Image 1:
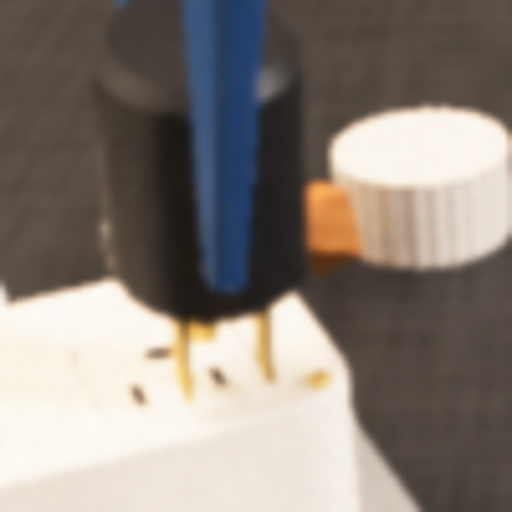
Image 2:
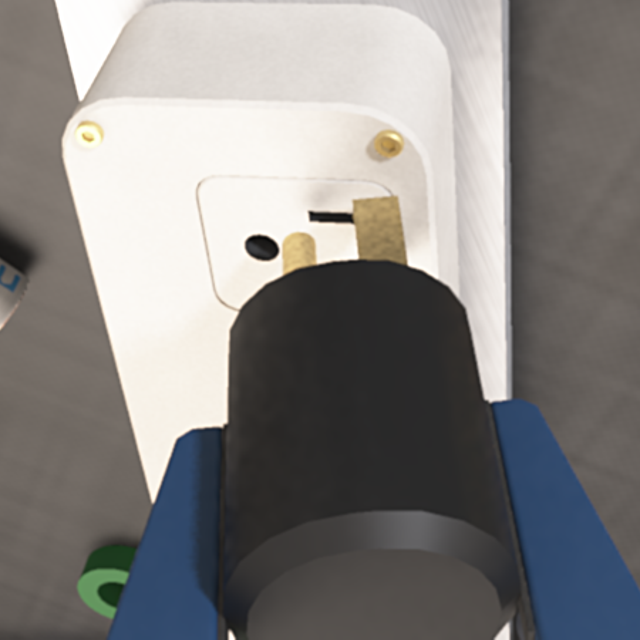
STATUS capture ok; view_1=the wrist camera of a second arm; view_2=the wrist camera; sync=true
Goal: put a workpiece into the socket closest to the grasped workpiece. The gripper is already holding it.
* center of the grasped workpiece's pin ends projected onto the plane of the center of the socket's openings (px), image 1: (218, 381)
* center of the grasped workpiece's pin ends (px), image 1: (215, 360)
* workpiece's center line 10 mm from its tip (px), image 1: (212, 311)
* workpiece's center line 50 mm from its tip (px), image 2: (367, 542)
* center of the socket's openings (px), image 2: (301, 249)
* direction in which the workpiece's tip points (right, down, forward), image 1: [0.02, 0.75, 0.66]
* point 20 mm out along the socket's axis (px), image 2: (273, 349)
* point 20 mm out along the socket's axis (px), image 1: (154, 257)
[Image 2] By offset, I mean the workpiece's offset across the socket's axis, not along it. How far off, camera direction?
7.6 mm too close to the camera.
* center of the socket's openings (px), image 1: (169, 370)
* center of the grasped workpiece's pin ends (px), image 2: (340, 238)
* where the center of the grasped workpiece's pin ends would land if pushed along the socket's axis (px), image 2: (345, 220)
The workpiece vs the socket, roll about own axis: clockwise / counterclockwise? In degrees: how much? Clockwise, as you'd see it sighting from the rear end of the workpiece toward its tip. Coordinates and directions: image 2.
clockwise, 1 deg
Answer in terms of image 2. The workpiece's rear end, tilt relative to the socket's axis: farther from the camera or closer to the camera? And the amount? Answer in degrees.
closer, 3 deg
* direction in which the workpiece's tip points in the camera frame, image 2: [-0.06, -0.58, 0.82]
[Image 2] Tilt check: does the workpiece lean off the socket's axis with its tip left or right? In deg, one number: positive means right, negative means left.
-12
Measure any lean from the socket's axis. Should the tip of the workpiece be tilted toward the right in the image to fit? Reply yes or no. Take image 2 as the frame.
yes
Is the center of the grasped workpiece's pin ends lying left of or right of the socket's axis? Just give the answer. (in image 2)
right
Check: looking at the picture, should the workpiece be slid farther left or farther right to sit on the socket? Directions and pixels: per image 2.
Farther left
